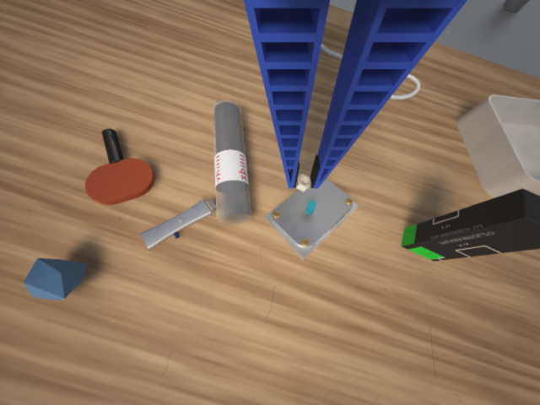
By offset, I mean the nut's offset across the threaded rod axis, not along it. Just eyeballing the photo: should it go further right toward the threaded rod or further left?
It should go further right.

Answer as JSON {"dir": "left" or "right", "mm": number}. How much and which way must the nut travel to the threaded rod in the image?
{"dir": "right", "mm": 10.8}

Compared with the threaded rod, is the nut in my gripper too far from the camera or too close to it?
It's too far from the camera.

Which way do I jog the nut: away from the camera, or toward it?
toward
